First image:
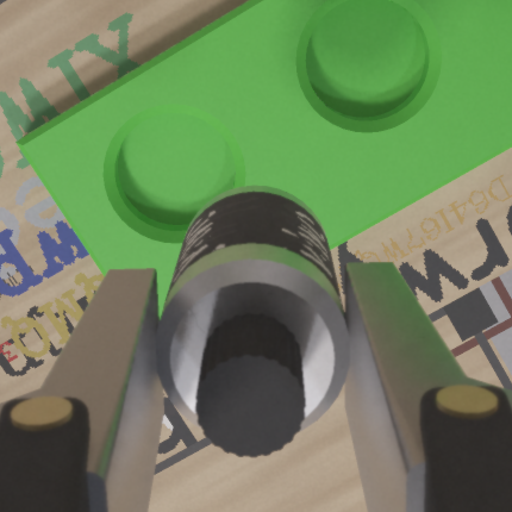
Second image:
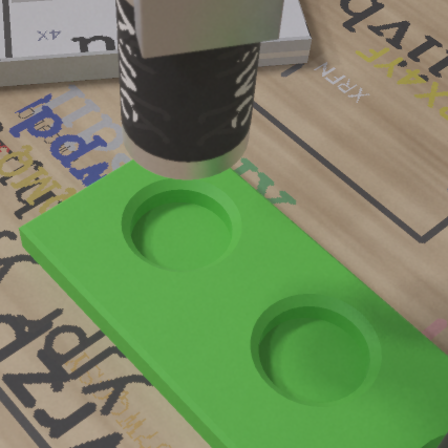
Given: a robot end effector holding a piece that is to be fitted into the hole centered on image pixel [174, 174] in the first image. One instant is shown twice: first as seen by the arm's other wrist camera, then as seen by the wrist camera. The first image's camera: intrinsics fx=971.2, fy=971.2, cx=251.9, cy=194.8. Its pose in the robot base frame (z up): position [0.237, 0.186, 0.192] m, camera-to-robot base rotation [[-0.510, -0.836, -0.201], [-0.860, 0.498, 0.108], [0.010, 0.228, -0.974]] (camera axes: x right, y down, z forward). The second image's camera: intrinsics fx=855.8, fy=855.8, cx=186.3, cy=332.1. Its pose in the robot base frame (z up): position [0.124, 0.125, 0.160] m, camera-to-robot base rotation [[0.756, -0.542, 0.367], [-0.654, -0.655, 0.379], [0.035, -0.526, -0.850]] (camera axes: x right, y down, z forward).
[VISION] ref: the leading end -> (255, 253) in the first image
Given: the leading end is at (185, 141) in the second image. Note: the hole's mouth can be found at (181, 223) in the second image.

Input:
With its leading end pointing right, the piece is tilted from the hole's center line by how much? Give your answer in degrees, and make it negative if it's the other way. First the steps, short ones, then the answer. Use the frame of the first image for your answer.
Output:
Leading end at (255, 253)
50 mm back along its center line: (250, 391)
If it were straight, that would be at (262, 390)
The difference has a component of 11.6 px left
At about 9.58 px/mm, that's 11.6 / 9.58 = 1.2 mm
Its tail end leans asin(1.2 / 50) = 1° that way, so its leading end points right
Answer: 1
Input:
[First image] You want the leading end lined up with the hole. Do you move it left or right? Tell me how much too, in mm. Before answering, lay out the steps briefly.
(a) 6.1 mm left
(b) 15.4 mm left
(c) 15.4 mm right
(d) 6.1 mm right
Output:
Leading end at (255, 253), hole at (174, 174)
Gap along the axis ≈ 42.6 mm
Pushed straight in, it lands at (253, 191)
Its miss has a component of 78.4 px right
Scale that way ≈ 5.09 px/mm
Offset = 78.4 / 5.09 = 15.4 mm
Answer: b
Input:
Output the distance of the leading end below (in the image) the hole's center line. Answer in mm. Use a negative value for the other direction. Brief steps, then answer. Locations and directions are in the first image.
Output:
Leading end at (255, 253), hole at (174, 174)
Gap along the axis ≈ 42.6 mm
Pushed straight in, it lands at (253, 191)
Its miss has a component of 16.8 px down in the image
Scale that way ≈ 4.96 px/mm
Offset = 16.8 / 4.96 = 3.4 mm
Answer: 3.4
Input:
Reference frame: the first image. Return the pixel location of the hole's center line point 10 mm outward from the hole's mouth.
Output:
(170, 186)
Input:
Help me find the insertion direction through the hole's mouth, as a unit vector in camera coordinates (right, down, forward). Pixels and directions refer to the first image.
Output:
[-0.01, -0.23, 0.97]
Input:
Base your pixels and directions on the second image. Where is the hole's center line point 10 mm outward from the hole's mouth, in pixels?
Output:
(183, 194)
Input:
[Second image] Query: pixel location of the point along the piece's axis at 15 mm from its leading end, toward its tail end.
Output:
(187, 74)
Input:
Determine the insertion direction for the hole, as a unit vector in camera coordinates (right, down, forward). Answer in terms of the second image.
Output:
[-0.03, 0.53, 0.85]
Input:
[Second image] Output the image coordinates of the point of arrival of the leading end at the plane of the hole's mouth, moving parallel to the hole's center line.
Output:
(178, 278)
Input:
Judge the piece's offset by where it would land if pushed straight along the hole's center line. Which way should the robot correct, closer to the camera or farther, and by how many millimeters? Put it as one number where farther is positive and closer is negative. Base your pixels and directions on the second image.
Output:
+15.8 mm
